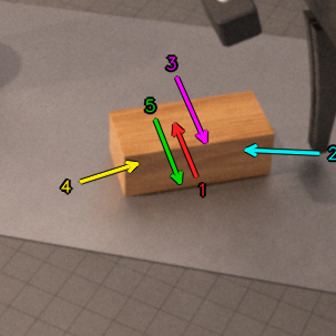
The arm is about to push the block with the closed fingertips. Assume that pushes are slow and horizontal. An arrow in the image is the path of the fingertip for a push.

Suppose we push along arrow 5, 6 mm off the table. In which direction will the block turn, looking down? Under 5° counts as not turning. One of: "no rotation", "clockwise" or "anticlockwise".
anticlockwise

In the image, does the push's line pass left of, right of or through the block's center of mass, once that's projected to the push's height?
Left of it

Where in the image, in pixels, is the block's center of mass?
(189, 142)

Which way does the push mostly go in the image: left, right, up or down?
down
